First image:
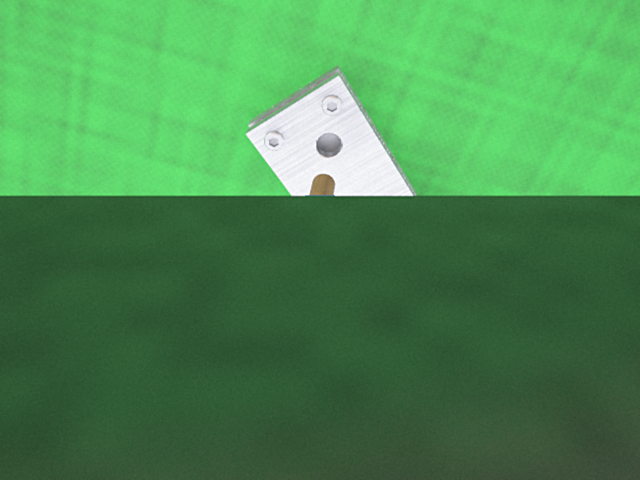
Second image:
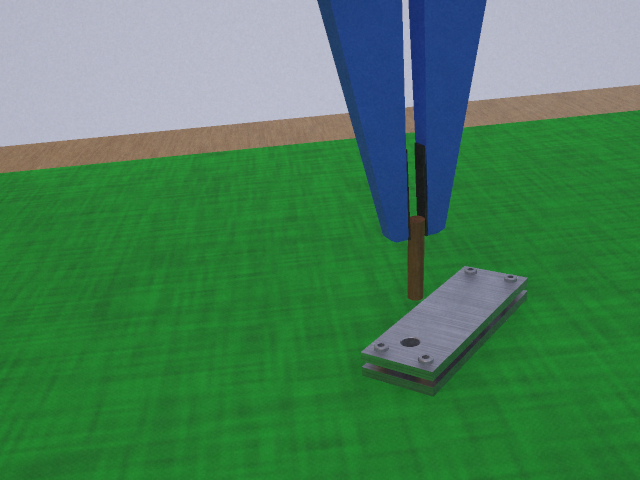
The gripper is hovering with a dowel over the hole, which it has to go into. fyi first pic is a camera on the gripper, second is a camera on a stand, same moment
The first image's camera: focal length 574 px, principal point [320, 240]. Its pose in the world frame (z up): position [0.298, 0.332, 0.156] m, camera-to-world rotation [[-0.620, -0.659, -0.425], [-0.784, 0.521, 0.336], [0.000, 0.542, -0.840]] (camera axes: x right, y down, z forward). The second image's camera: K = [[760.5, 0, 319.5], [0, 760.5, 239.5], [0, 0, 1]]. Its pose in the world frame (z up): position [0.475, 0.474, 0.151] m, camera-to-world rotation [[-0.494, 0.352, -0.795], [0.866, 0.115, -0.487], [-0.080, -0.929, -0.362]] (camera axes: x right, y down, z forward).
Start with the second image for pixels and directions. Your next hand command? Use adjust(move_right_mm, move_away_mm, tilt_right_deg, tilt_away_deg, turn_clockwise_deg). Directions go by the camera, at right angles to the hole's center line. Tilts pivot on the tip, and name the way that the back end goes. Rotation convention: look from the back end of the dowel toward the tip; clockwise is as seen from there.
adjust(-2.5, 0.4, -3, 5, 0)
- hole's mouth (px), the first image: [328, 145]
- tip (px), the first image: [323, 184]
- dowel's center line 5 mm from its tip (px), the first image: [321, 193]
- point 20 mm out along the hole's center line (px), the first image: [330, 178]
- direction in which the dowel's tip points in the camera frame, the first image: [0.10, -0.54, 0.84]
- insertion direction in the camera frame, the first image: [0.00, -0.54, 0.84]
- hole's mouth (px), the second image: [410, 341]
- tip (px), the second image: [415, 296]
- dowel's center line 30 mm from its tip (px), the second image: [416, 221]
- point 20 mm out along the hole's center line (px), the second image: [408, 293]
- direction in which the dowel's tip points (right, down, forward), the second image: [0.04, 0.89, 0.45]
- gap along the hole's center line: 19 mm
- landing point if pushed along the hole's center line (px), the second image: [417, 342]
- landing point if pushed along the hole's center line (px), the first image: [323, 152]
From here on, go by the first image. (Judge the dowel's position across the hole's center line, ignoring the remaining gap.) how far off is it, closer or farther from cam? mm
farther, 2 mm
